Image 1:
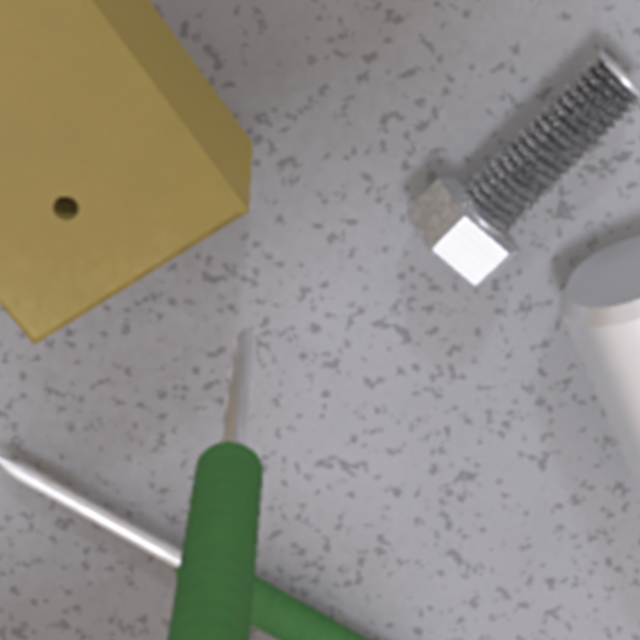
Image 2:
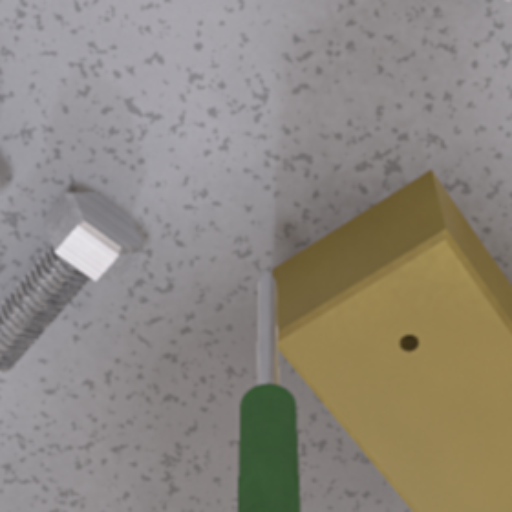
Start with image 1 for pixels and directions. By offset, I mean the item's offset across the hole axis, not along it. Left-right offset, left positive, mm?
-27 mm

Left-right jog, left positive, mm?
27 mm

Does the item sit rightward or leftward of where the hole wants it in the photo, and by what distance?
Rightward, 27 mm

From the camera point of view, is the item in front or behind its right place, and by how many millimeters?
Behind, 12 mm

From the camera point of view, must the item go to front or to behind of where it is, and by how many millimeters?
To front, 12 mm

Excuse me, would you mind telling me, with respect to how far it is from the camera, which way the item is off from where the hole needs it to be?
Too far from the camera

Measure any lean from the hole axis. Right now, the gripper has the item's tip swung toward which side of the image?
Right

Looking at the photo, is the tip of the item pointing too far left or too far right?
It's pointing too far right.

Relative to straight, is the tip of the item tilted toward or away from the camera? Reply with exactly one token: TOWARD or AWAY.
AWAY

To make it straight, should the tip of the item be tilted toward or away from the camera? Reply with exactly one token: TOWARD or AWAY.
TOWARD

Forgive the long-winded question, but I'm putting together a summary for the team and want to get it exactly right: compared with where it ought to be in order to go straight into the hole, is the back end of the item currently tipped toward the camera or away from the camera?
Toward
